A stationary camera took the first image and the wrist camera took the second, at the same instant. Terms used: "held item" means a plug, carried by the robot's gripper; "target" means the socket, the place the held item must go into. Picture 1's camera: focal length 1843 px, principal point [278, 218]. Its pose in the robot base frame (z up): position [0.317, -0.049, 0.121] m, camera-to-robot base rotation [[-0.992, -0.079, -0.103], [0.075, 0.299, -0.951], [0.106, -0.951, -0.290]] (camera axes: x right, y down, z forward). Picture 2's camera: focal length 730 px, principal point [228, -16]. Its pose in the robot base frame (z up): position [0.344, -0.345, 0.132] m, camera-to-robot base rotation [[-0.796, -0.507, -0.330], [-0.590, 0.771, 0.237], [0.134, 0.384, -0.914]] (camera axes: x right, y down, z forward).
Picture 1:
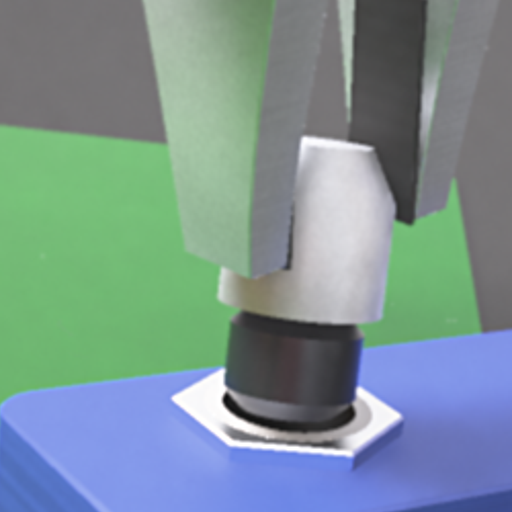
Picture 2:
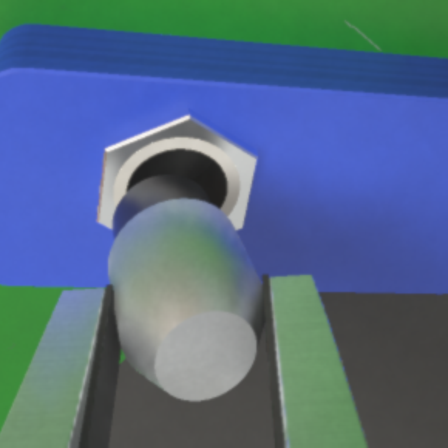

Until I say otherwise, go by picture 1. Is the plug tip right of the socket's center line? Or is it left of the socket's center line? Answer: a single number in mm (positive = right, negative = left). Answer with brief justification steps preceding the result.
Tip at [287, 410], socket at [288, 405]
Gap along the axis ≈ 1.3 mm
Pushed straight in, it lands at [286, 419]
Its miss has a component of 1.1 px left
Scale that way ≈ 7.43 px/mm
Offset = 1.1 / 7.43 = 0.1 mm
=> -0.1
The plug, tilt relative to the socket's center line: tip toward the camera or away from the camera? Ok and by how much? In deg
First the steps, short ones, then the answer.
If it were straight, the plug would be seen about 67° from end-on
It's seen about 78° from end-on
Its back end leans 78 - 67 = 11° away from the camera, so its tip points toward the camera
=> 11 degrees toward
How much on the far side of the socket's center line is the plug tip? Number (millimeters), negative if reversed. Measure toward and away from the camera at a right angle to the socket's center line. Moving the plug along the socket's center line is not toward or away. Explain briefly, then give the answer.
Picture 1: tip at [287, 410], socket at [288, 405]
Picture 2: tip at [159, 212], socket at [177, 191]
Let g be the gap along the axis, d the offset away from picture 1's camera, and s the offset to the right in picture 1
s ≈ -0.1 mm
In picture 1 it looks -0.6 mm out along the axis: 0.92 g + 0.38 d = -0.6
In picture 2 it looks 3.2 mm out along the axis: 0.62 g - 0.53 d + 0.57 s = 3.2
Solving: g = 1.3 mm, d = -4.7 mm
=> -4.7
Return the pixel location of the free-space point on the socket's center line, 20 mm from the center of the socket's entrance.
[304, 266]
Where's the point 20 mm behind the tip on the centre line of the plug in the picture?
[305, 262]
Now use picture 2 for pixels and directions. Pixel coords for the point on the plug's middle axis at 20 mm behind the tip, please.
[182, 282]
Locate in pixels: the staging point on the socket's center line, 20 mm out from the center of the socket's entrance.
[186, 273]
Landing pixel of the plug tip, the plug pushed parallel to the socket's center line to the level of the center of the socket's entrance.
[159, 207]
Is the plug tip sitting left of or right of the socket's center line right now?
Left
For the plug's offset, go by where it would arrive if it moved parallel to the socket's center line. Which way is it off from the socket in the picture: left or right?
Left
